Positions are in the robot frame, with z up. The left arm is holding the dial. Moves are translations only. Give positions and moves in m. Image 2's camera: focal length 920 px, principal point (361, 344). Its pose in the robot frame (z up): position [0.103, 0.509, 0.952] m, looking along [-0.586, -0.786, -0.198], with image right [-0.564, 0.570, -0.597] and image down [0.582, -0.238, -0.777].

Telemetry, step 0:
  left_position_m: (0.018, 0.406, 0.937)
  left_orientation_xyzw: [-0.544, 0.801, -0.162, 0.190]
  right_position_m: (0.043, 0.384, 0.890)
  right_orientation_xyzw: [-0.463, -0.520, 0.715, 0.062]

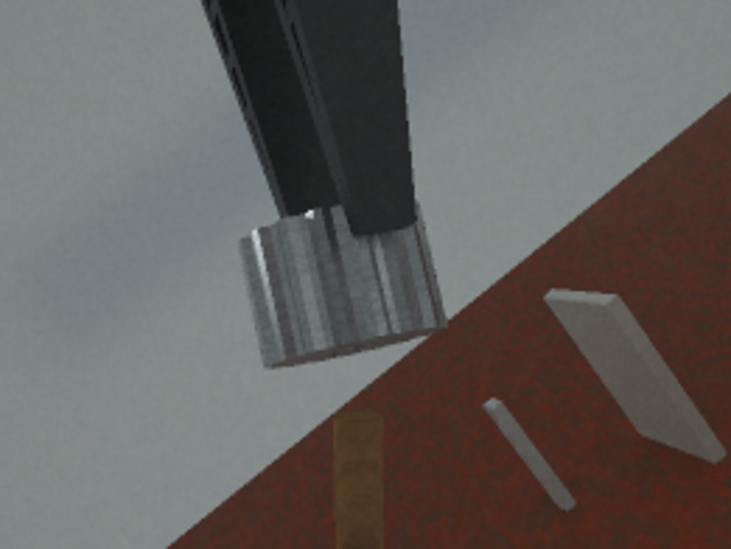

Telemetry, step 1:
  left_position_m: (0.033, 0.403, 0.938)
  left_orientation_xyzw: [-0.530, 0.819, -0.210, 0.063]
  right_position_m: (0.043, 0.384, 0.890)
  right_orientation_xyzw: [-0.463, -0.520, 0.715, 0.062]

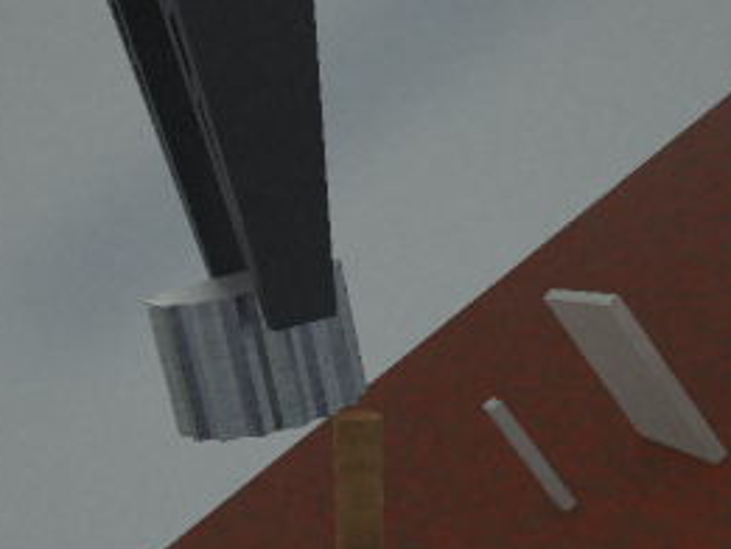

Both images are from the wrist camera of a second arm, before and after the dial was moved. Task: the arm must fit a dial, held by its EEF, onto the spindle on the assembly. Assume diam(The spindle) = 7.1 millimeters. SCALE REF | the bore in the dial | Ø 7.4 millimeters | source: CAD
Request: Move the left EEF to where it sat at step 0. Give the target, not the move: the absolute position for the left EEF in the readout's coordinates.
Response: (0.018, 0.406, 0.937)
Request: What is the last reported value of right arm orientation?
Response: [-0.463, -0.520, 0.715, 0.062]
